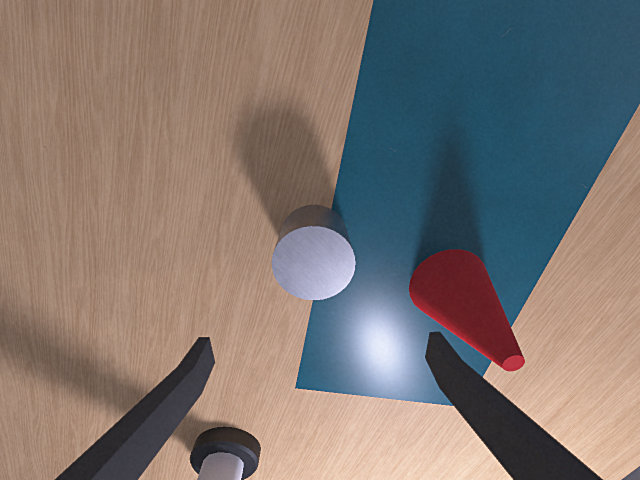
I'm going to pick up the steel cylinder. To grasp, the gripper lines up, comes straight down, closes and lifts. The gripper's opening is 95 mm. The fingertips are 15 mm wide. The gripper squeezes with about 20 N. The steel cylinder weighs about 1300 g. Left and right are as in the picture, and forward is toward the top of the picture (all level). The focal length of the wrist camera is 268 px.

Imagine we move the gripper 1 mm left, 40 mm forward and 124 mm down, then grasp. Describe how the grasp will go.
The fingers miss it, and close on air.

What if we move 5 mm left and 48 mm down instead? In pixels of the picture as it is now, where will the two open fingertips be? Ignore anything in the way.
(231, 289) and (388, 285)

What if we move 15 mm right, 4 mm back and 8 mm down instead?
(252, 343) and (451, 338)
